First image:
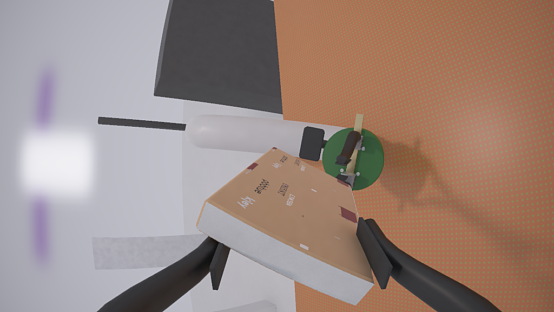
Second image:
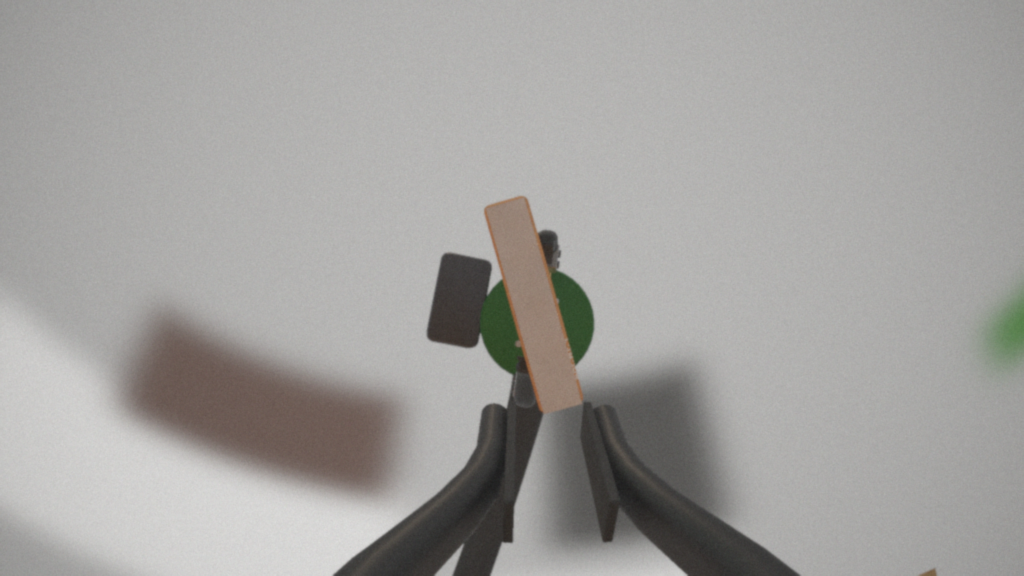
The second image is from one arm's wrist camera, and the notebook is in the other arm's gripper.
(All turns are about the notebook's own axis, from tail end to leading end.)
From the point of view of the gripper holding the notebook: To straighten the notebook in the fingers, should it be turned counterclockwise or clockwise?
counterclockwise
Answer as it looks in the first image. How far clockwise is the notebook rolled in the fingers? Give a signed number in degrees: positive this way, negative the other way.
24
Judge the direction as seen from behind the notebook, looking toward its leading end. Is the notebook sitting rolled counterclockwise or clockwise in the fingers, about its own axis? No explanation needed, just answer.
clockwise
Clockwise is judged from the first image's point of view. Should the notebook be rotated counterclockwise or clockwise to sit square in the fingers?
counterclockwise
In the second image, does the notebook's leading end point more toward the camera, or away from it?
toward
